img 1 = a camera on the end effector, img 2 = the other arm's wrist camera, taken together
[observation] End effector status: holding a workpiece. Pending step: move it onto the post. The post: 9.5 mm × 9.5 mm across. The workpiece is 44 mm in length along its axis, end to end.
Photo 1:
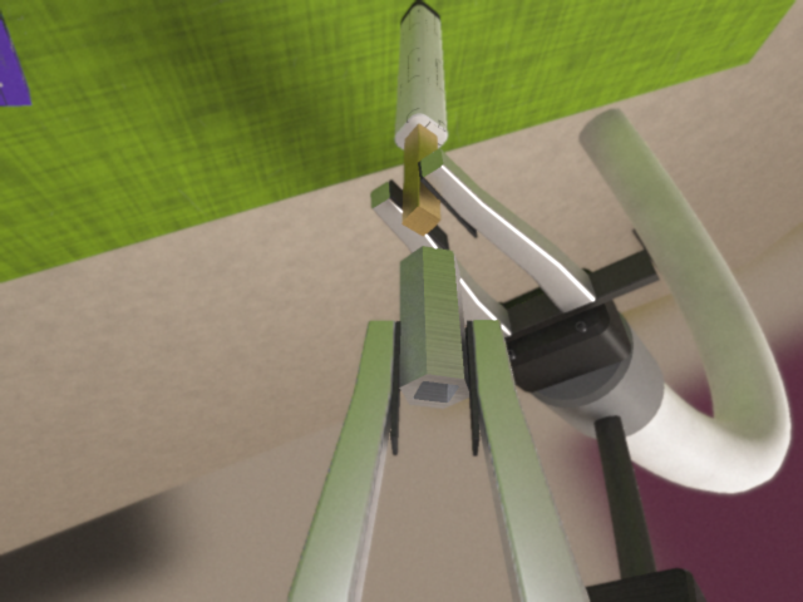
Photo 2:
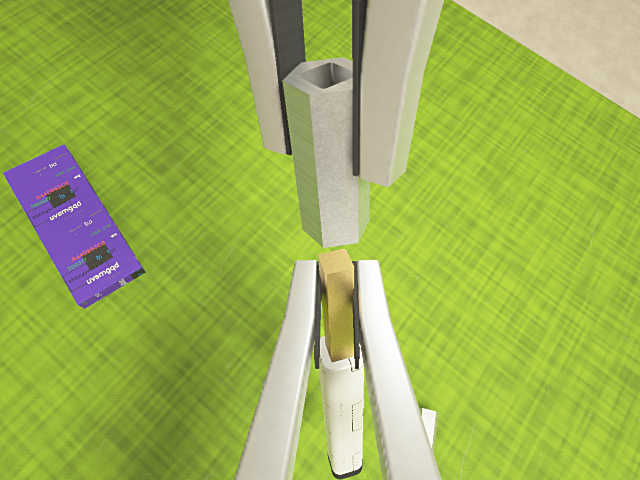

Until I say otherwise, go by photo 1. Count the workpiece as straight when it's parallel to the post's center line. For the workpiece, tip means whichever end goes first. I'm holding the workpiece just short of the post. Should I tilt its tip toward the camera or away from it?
Away from the camera.
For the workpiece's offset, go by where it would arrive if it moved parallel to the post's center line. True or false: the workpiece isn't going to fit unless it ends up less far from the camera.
True
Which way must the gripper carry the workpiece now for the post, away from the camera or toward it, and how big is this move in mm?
Toward the camera, 2.6 mm.
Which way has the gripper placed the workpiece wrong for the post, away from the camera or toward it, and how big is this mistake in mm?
Away from the camera, 2.6 mm.
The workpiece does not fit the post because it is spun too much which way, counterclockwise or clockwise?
counterclockwise
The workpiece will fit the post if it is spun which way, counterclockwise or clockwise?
clockwise
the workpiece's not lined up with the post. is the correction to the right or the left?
to the left
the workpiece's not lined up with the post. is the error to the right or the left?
to the right
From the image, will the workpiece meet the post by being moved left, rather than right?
Yes
